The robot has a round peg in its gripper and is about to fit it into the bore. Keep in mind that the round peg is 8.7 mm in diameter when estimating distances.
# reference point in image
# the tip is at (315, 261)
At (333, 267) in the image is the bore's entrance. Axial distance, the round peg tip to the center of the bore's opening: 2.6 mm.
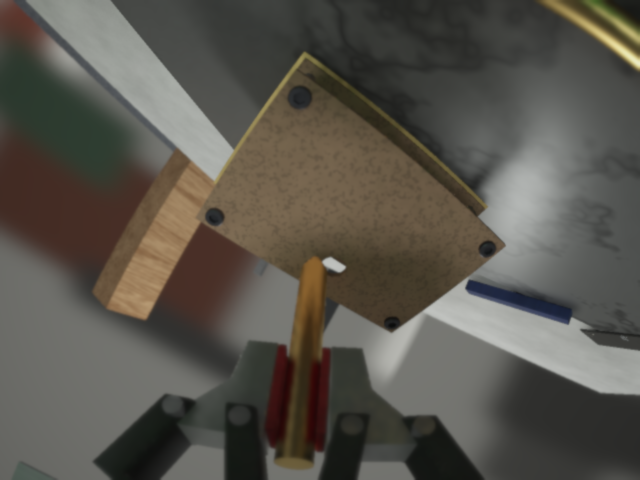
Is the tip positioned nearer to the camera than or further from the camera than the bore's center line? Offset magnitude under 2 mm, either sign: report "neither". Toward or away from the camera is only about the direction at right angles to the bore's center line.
nearer
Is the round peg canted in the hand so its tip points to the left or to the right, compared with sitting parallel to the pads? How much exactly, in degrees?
0°
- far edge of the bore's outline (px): (332, 276)
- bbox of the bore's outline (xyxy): [320, 257, 346, 276]
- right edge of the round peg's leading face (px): (321, 261)
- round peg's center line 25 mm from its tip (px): (309, 316)
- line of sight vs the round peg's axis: 40°
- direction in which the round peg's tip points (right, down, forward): [0.06, -0.59, 0.81]
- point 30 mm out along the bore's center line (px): (330, 333)
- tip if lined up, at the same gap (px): (333, 272)
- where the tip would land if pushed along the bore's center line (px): (315, 256)
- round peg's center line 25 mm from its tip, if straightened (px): (309, 316)
